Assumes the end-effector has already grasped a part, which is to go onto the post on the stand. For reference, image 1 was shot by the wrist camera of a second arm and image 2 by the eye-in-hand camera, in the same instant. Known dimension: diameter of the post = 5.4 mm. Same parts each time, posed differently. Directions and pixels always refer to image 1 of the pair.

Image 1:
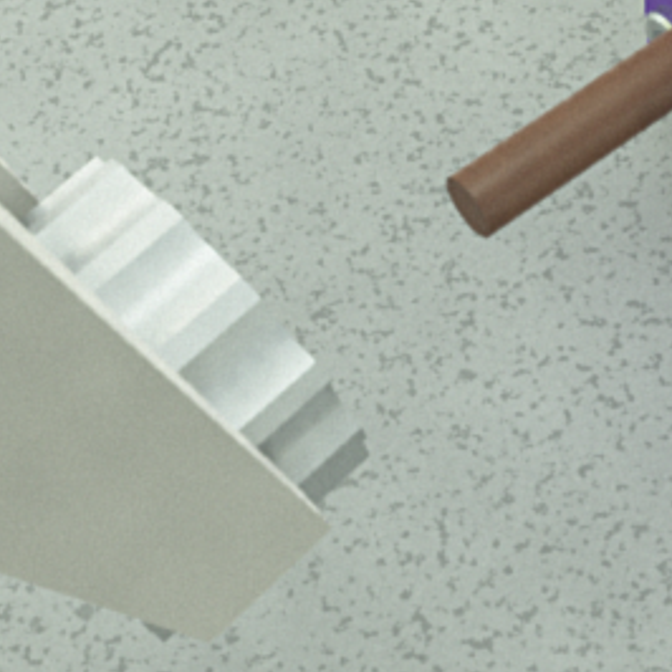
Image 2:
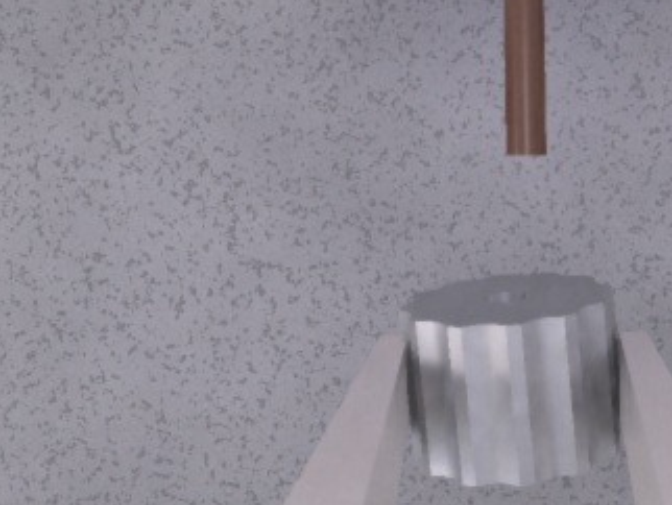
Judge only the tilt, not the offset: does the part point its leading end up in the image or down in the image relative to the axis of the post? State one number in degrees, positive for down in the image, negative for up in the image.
-6.9
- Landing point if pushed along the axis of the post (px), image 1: (441, 173)

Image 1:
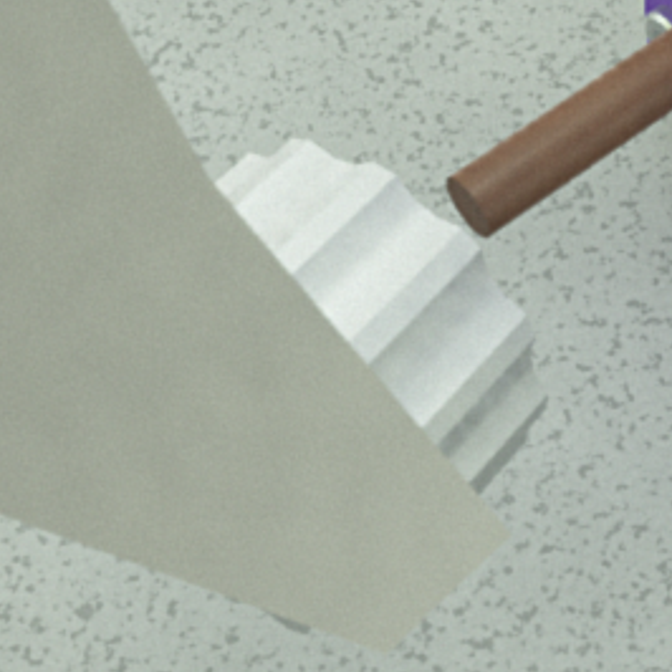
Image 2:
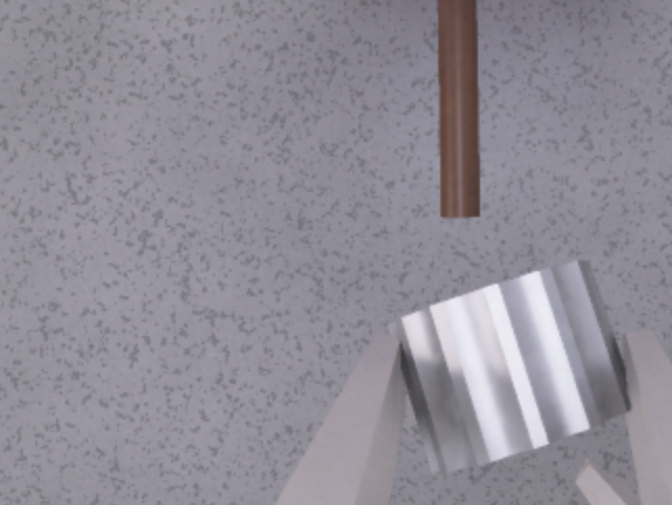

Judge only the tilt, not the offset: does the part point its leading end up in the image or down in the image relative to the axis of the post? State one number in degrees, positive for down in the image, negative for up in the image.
-8.9
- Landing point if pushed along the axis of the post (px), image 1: (496, 228)

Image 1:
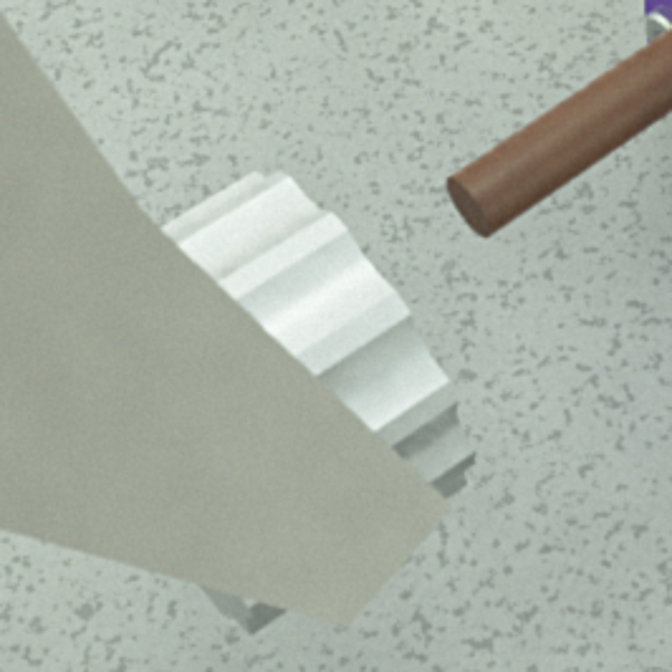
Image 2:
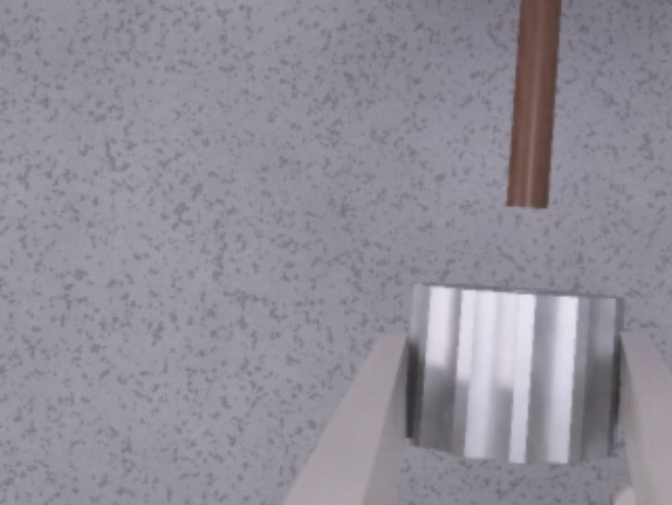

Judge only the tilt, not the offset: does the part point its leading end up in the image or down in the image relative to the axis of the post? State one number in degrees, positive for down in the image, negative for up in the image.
1.5
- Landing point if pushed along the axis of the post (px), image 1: (476, 252)
